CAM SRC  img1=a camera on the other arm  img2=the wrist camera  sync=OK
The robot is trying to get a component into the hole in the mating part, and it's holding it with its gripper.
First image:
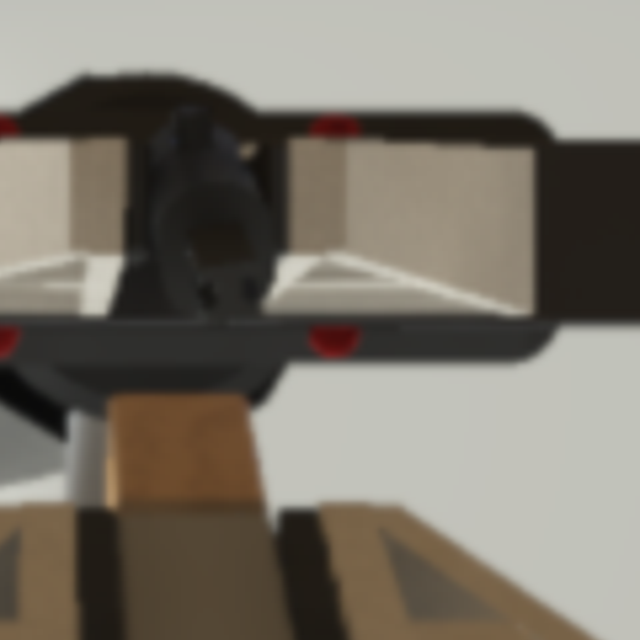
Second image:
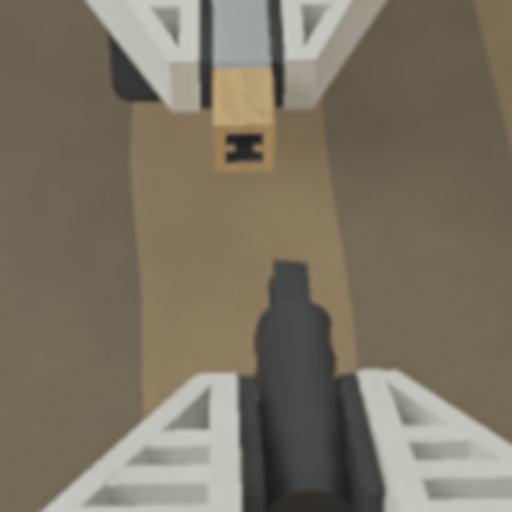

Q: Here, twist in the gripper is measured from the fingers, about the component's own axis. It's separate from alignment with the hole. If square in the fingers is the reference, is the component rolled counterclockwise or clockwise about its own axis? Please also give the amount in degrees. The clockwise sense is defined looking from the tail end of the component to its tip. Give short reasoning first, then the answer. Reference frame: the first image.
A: Across its tip, its midline runs from (199, 297) to (260, 288)
Square in the fingers, that would run from (199, 292) to (261, 292)
So it's rolled about 9° clockwise
Final answer: 9° clockwise

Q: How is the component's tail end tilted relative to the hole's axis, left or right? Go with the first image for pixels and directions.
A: left

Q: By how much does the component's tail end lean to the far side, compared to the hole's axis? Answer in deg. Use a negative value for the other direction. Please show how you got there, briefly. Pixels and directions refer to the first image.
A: Tip at (230, 292)
30 mm back along its center line: (196, 187)
If it were straight, that would be at (199, 132)
The difference has a component of 52.2 px to the far side
At about 12.44 px/mm, that's 52.2 / 12.44 = 4.2 mm
Its tail end leans asin(4.2 / 30) = 8° that way, so its tip points to the near side
Final answer: 8
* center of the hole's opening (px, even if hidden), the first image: (177, 458)
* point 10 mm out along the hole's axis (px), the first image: (168, 376)
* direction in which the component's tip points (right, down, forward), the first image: [0.00, 0.30, -0.95]
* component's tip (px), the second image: (287, 273)
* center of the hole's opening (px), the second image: (244, 148)
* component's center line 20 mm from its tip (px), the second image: (298, 406)
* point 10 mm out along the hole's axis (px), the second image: (246, 205)
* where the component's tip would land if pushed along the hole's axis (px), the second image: (279, 154)
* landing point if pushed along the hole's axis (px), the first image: (259, 441)
